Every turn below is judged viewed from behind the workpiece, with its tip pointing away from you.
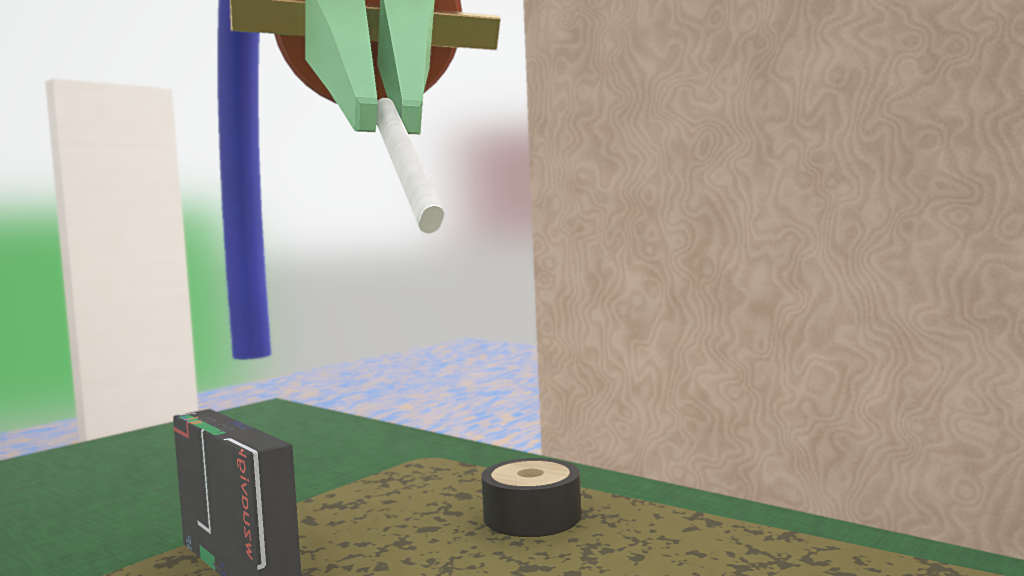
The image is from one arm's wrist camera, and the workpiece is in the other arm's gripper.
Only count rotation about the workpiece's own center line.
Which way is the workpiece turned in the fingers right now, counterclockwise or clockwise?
counterclockwise
